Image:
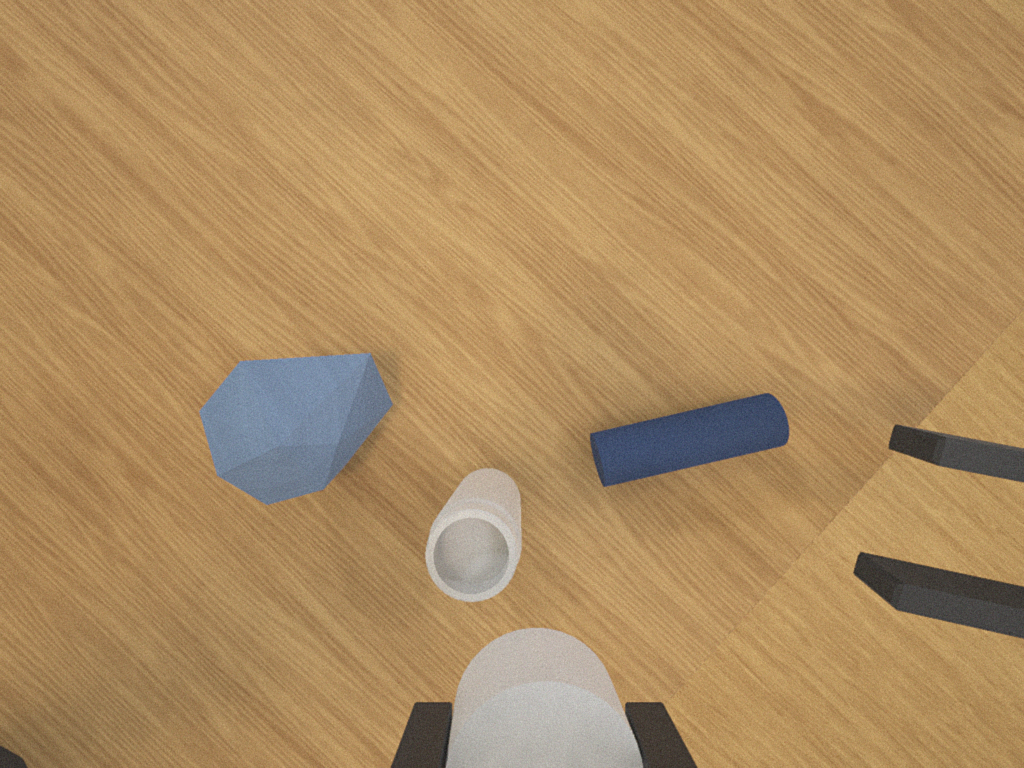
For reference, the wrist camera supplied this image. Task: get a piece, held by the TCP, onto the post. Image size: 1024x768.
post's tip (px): [471, 555]
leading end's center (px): [535, 709]
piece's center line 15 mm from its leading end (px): [541, 754]
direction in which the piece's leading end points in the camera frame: [-0.03, 0.03, 1.00]
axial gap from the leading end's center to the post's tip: 63 mm
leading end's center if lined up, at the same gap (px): [446, 638]
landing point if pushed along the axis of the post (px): [529, 601]
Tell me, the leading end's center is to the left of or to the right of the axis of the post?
right
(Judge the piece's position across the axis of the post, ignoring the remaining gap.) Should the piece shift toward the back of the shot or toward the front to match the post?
Toward the front
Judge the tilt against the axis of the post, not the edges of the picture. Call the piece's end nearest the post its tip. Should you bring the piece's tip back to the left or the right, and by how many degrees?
The right, 2°
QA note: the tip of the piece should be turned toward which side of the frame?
Right
